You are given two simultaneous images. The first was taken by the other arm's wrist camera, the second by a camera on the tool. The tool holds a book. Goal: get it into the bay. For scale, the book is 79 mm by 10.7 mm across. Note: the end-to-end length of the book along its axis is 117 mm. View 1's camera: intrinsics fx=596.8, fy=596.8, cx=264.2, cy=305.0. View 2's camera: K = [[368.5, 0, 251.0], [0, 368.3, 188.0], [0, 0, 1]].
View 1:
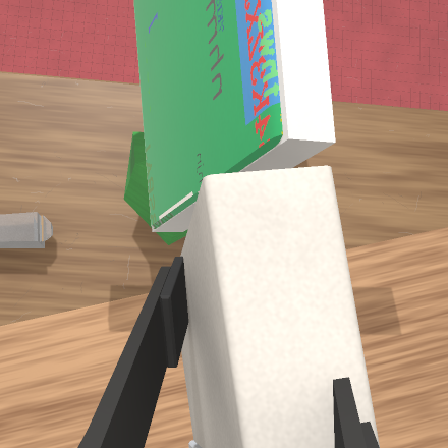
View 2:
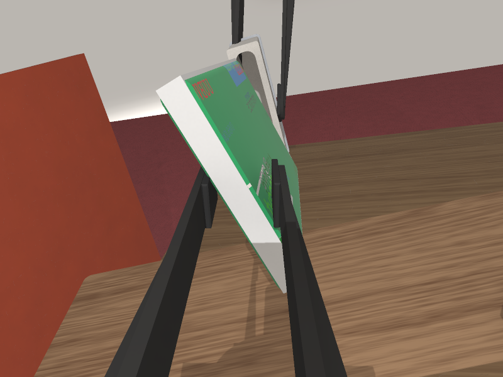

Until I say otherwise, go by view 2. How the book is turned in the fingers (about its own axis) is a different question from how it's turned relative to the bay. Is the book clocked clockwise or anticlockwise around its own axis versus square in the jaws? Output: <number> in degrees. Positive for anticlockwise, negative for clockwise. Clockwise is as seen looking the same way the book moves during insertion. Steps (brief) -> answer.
Across its leading end, its midline runs from (229, 63) to (291, 175)
Square in the fingers, that would run from (261, 53) to (262, 181)
So it's rolled about 28° anticlockwise
Answer: +28
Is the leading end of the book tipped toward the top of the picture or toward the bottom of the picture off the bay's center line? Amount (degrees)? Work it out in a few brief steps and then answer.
Leading end at (262, 121)
50 mm back along its center line: (255, 142)
If it were straight, that would be at (263, 149)
The difference has a component of 6.6 px toward the top of the picture
At about 1.97 px/mm, that's 6.6 / 1.97 = 3.4 mm
Its rear end leans asin(3.4 / 50) = 4° that way, so its leading end points toward the bottom of the picture
Answer: 4° down
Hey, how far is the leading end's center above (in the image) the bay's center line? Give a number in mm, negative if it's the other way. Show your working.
Leading end at (262, 121), bay at (261, 116)
Gap along the axis ≈ 10.2 mm
Pushed straight in, it lands at (262, 117)
Its miss has a component of 0.7 px toward the bottom of the picture
Scale that way ≈ 1.56 px/mm
Offset = 0.7 / 1.56 = 0.4 mm
Answer: -0.4
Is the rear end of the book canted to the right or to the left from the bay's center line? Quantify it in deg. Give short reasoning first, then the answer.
Leading end at (262, 121)
50 mm back along its center line: (255, 142)
If it were straight, that would be at (263, 149)
The difference has a component of 7.7 px to the left
At about 2.08 px/mm, that's 7.7 / 2.08 = 3.7 mm
Its rear end leans asin(3.7 / 50) = 4° that way, so its leading end points to the right
Answer: 4° left
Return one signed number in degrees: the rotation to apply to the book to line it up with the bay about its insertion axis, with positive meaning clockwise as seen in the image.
14
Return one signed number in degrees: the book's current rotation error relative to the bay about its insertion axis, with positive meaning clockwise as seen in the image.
-14
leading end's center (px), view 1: (219, 199)
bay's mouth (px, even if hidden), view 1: (227, 244)
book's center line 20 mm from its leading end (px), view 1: (212, 109)
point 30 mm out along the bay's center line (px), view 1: (207, 112)
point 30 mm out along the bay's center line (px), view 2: (262, 130)
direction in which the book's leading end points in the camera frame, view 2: [0.09, -0.37, 0.92]
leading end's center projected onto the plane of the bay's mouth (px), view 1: (226, 244)
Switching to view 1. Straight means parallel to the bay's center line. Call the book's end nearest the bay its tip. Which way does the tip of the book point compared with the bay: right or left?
Left
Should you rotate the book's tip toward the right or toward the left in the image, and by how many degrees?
Toward the right, 4°
